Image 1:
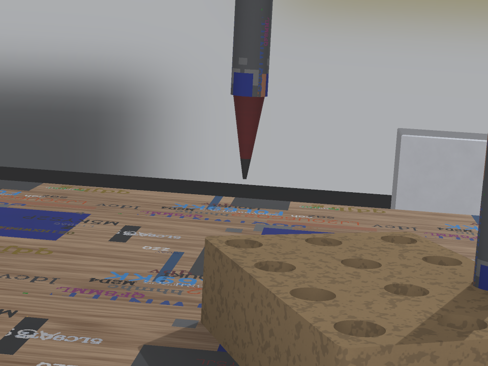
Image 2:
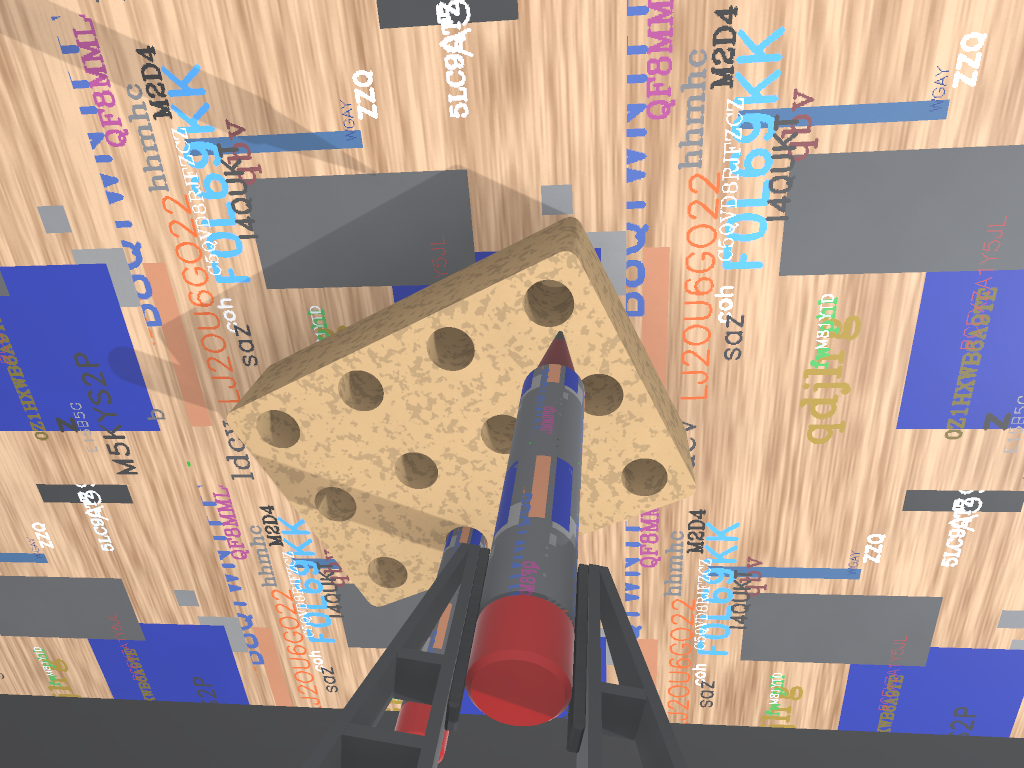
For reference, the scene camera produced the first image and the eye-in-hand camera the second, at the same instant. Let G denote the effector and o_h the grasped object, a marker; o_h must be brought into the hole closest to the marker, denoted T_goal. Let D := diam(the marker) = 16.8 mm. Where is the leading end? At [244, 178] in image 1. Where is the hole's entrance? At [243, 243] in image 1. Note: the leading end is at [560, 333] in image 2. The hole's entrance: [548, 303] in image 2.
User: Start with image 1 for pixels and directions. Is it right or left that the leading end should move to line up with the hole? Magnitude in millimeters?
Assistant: right, 1.3 mm
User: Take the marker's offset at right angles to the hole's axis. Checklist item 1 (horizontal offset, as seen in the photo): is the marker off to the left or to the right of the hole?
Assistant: Left
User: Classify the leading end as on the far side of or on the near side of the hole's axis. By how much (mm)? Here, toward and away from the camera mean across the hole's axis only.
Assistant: far side, 5.7 mm
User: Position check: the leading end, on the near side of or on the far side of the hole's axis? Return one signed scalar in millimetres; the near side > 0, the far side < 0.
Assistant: -5.7
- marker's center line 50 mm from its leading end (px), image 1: [250, 70]
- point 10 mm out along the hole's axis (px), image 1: [244, 222]
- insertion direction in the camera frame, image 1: [-0.06, 0.98, 0.16]
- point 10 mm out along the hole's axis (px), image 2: [546, 314]
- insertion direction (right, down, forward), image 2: [0.10, -0.47, 0.88]
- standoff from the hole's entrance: 29.2 mm
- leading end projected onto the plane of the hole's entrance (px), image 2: [564, 298]
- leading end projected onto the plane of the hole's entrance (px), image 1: [241, 240]
